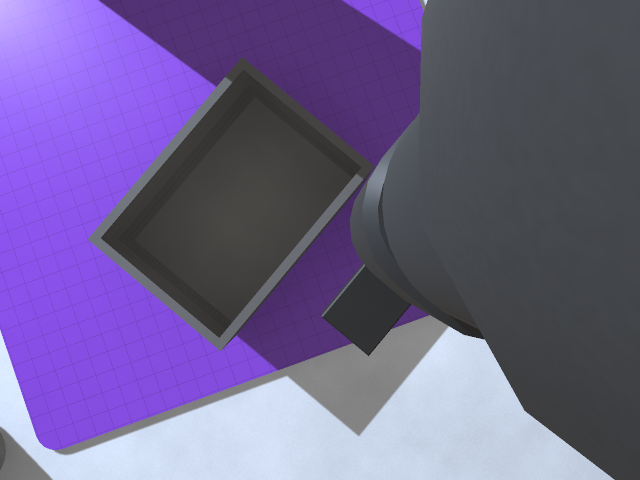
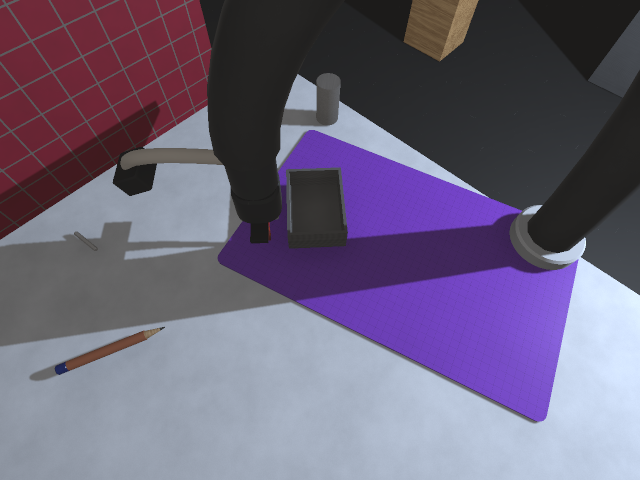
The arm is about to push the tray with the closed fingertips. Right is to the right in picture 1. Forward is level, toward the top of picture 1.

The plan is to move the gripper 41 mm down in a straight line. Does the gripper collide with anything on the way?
Yes.
